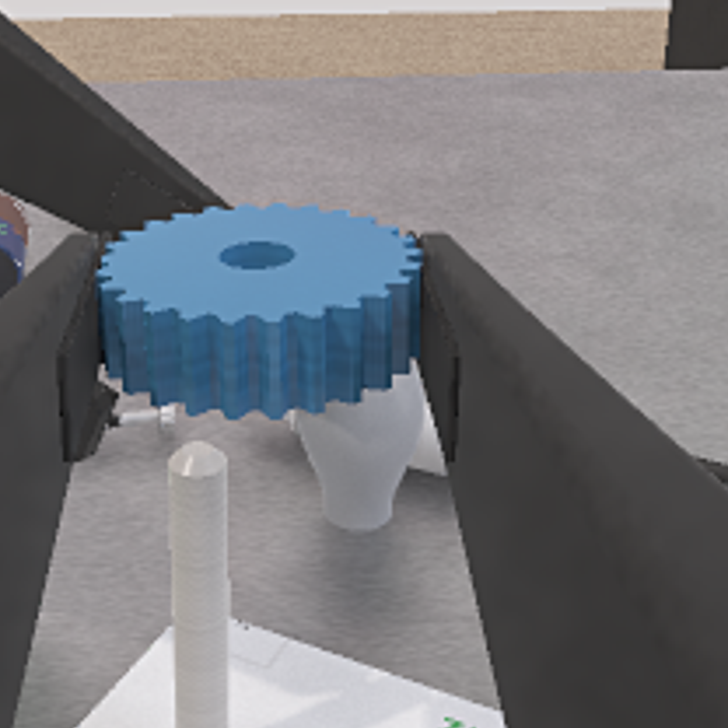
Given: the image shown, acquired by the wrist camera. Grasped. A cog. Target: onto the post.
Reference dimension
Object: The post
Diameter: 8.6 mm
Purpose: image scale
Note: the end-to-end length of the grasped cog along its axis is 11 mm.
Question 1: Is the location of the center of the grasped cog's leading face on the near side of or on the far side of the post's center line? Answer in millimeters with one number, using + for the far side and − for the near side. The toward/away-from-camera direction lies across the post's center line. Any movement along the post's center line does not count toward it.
-22
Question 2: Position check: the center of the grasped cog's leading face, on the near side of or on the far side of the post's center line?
Near side
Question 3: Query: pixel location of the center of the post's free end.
(197, 449)
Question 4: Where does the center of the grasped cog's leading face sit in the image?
(260, 341)
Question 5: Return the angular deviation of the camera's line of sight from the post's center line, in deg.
60 degrees
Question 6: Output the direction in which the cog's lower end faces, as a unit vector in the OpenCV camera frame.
[0.04, 0.95, 0.30]
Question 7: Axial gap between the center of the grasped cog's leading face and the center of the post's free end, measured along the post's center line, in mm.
27 mm
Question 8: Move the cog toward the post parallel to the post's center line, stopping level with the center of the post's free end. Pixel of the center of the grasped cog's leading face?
(260, 537)
